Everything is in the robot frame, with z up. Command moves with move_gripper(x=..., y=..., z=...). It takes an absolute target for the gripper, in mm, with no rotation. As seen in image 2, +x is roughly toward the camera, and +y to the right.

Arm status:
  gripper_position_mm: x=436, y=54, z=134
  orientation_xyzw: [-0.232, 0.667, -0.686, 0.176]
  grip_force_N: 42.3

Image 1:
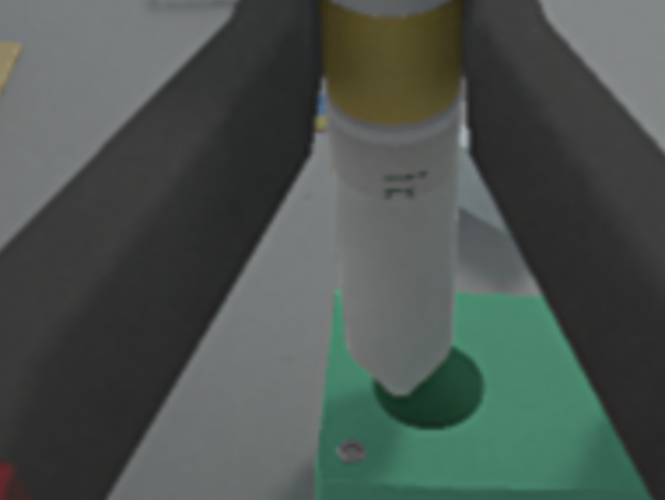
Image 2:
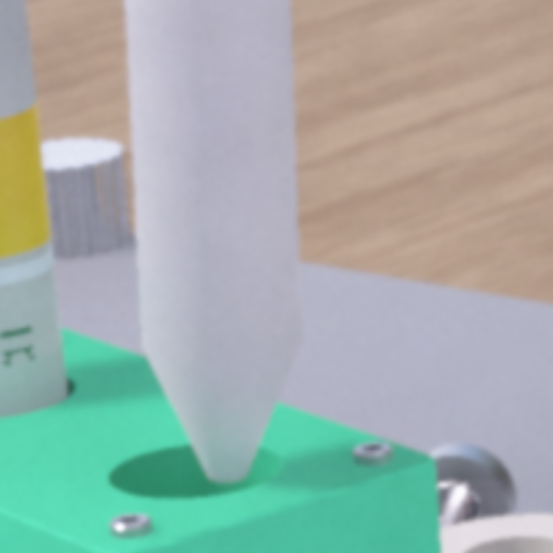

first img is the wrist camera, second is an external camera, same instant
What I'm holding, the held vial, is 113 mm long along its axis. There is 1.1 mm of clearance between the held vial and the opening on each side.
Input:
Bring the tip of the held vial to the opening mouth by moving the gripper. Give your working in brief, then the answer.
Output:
Now at x=436, y=54, z=134
Move by x=-4, y=-3, z=0
x: 436 - 4 = 432
y: 54 - 3 = 51
z: 134 + 0 = 134
=> move_gripper(x=432, y=51, z=134)
